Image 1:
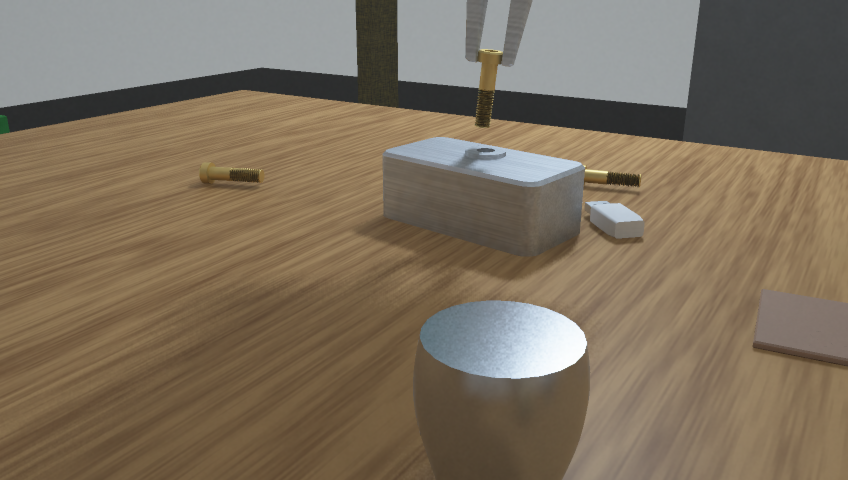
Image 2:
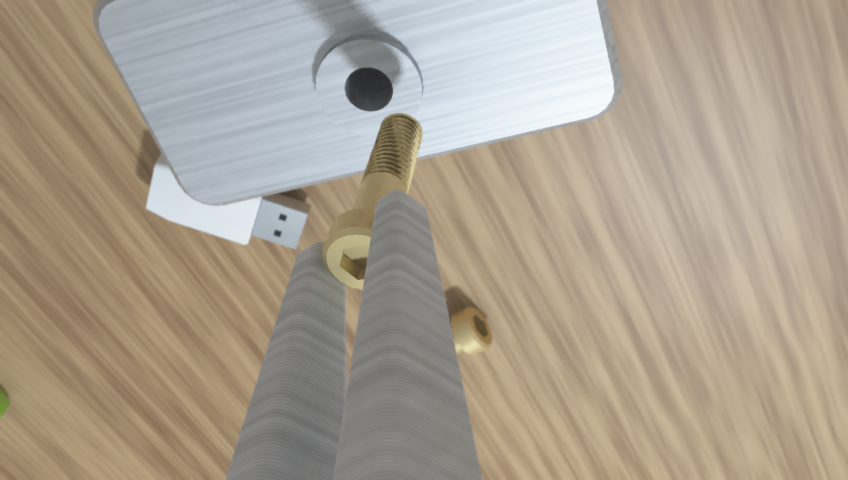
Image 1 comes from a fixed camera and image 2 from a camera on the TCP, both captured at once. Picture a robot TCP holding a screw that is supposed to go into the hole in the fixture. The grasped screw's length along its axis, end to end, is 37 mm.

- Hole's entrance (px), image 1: (485, 150)
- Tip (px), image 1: (482, 126)
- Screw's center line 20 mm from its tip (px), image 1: (487, 85)
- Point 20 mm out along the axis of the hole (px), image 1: (486, 109)
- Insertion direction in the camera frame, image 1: [0.00, 0.94, 0.35]
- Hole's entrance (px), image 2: (368, 89)
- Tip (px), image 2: (401, 130)
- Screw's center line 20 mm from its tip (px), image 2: (381, 196)
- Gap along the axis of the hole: 10.3 mm
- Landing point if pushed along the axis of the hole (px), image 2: (406, 104)
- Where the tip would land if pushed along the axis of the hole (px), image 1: (481, 146)
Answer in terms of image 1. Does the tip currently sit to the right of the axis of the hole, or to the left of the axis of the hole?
Left
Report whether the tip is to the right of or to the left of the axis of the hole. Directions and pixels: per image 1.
Left
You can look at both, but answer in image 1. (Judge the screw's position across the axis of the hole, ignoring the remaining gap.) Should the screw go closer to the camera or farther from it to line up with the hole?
Closer
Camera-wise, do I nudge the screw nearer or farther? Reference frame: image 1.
nearer
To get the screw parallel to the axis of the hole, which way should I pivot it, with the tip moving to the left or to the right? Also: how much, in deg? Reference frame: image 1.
Right, 5 deg
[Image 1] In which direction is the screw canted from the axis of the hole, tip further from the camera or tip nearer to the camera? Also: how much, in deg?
Further, 1 deg
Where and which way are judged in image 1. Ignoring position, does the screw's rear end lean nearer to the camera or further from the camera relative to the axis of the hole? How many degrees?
Nearer, 1 deg
